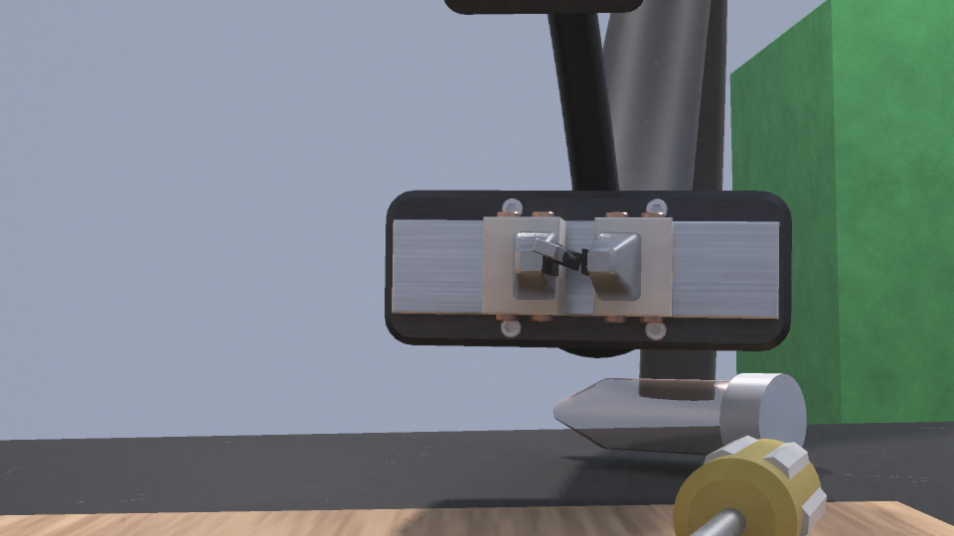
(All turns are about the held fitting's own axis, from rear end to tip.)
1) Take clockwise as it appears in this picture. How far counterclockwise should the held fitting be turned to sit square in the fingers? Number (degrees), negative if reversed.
19
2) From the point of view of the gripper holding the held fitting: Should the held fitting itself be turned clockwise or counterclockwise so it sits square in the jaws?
clockwise
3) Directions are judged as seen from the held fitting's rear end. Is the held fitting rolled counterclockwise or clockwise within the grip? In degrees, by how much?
counterclockwise, 19 degrees
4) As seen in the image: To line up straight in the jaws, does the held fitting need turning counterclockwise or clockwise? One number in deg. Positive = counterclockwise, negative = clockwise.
19
